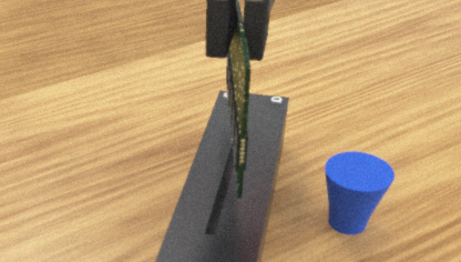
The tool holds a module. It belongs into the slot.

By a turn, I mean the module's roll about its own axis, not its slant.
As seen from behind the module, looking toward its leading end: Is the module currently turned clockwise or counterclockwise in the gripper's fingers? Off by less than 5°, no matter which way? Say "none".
Counterclockwise
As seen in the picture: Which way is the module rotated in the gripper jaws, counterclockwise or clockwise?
Counterclockwise
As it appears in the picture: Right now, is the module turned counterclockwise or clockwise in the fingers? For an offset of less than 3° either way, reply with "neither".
Counterclockwise
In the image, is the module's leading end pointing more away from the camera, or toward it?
Away
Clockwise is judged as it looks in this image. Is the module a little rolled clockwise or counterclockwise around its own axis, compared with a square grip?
Counterclockwise
